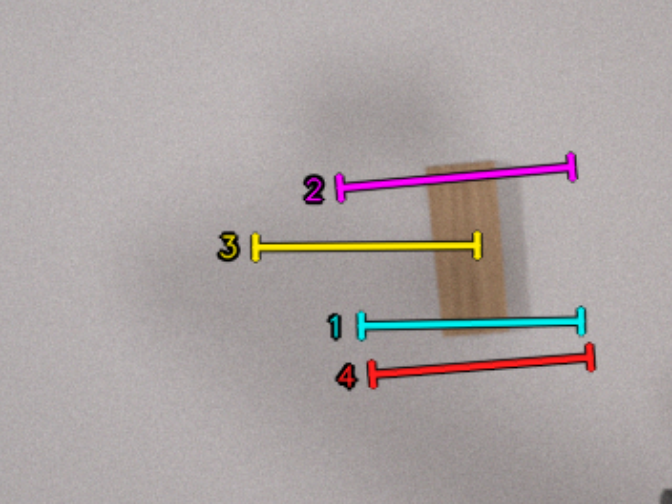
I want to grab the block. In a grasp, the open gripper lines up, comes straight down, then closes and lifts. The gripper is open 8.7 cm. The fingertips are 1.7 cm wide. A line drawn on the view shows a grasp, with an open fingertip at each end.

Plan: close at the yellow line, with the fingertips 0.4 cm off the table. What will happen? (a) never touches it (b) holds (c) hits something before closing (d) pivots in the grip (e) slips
c
